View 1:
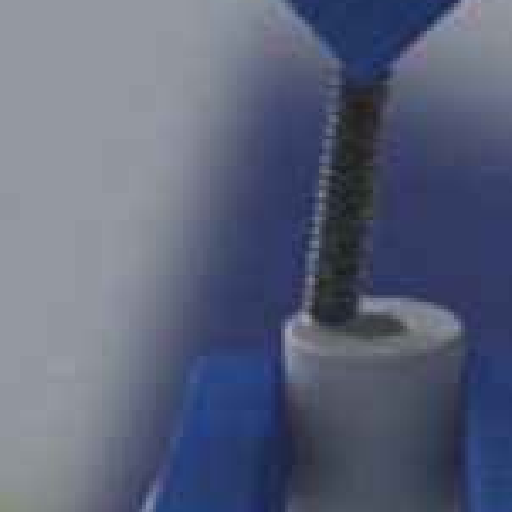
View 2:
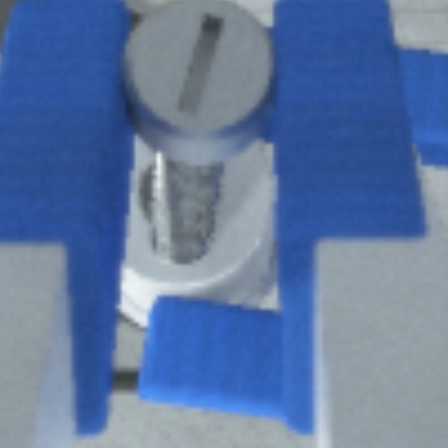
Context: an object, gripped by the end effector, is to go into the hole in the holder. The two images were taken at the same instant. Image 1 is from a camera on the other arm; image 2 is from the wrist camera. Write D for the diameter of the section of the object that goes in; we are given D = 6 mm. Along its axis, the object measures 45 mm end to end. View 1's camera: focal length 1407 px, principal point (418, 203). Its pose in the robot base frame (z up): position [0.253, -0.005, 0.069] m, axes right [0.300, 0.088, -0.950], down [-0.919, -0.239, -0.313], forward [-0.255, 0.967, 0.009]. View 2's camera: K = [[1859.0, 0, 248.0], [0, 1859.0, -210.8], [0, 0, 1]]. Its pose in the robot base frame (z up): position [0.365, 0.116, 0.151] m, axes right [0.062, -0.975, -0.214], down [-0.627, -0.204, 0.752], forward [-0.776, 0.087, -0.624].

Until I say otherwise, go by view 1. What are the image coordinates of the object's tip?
(330, 321)
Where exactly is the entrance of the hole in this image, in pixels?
(373, 324)
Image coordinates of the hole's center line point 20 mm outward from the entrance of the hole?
(373, 131)
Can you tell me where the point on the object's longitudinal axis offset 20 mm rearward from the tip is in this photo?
(355, 131)
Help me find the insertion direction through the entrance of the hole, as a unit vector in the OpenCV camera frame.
[-0.01, 0.97, 0.24]
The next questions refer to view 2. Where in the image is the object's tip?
(180, 237)
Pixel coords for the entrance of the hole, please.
(179, 190)
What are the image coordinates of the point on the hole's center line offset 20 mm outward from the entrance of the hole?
(169, 148)
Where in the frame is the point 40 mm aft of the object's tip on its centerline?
(198, 86)
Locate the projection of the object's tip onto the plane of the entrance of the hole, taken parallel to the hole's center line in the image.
(180, 238)
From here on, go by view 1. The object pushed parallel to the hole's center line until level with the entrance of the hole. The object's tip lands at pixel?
(330, 326)
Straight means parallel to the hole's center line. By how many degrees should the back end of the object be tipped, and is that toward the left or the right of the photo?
8°, toward the left.
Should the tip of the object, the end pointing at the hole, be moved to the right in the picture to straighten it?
Yes
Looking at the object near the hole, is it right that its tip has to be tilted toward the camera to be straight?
Yes
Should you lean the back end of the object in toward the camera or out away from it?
away
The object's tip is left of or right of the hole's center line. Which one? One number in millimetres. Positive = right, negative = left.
-4.4
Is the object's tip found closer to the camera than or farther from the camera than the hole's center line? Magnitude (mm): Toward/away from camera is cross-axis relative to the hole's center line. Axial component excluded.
Closer, 0.6 mm
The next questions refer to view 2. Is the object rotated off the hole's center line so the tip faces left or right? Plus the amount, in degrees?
Left, 4°
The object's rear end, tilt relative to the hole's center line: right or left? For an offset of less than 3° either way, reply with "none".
Right
